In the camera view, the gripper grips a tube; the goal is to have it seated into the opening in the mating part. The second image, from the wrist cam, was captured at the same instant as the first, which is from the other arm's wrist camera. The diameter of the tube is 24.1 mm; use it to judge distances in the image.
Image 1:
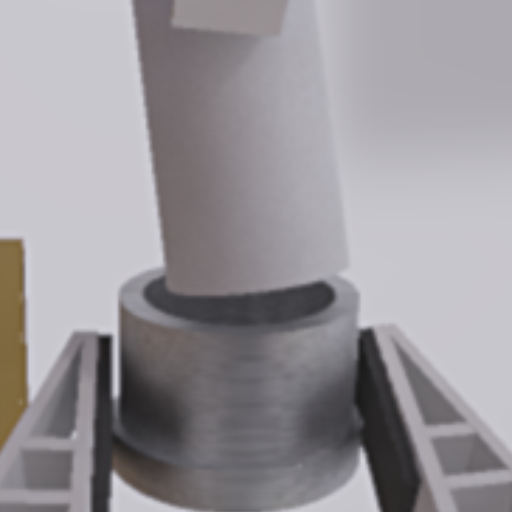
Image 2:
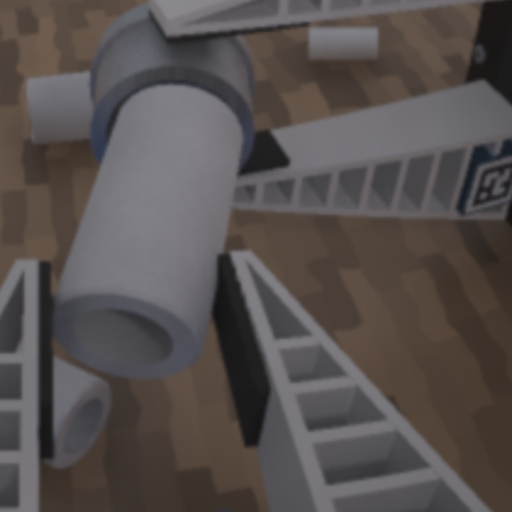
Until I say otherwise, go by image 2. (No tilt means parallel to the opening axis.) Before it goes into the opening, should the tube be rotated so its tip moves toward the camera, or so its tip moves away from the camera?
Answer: It should be rotated so its tip moves away from the camera.
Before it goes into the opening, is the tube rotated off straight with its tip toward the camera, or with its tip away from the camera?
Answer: It's rotated with its tip toward the camera.
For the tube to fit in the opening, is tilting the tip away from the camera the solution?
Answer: Yes
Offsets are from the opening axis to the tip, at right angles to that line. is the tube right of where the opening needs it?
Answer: yes
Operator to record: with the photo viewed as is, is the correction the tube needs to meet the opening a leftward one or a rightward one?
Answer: Leftward
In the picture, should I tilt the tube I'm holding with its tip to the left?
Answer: Yes
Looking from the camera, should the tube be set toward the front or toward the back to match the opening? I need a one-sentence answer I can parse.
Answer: It should be set toward the back.
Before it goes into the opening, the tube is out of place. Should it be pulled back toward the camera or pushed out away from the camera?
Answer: Pushed out
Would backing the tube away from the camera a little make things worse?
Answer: No
